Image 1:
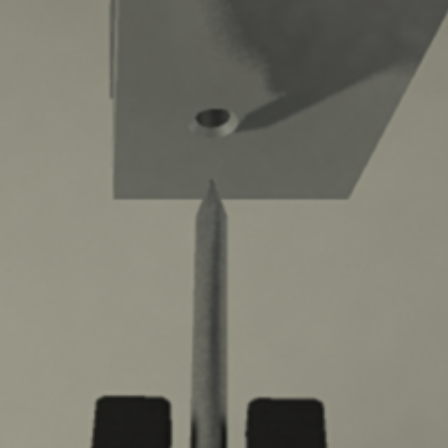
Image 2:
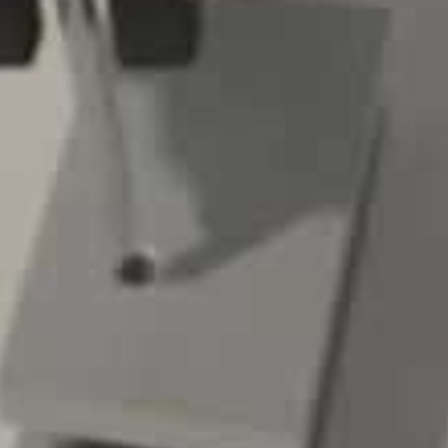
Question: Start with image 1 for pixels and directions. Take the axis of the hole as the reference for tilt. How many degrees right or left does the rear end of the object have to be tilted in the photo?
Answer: 4° right.
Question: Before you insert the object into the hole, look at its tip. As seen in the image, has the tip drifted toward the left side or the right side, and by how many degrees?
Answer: The right side, 4 degrees
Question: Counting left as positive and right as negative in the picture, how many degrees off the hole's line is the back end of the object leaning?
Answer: 4°
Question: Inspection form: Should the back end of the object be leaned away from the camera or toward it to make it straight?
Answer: The back end should be leaned 10° away from the camera.
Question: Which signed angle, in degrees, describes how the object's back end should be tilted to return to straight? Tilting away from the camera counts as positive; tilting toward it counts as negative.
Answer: +10°
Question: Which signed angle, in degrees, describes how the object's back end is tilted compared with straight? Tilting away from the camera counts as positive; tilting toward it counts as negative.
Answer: -10°
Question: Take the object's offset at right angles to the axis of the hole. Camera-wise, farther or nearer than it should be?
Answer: Farther
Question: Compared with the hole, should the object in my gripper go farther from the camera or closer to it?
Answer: It should go closer to the camera.
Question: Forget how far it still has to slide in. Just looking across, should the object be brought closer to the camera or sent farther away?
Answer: closer
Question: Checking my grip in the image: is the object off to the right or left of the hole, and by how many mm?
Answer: Left, 0.7 mm
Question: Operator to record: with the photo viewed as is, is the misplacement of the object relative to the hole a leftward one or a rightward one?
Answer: Leftward
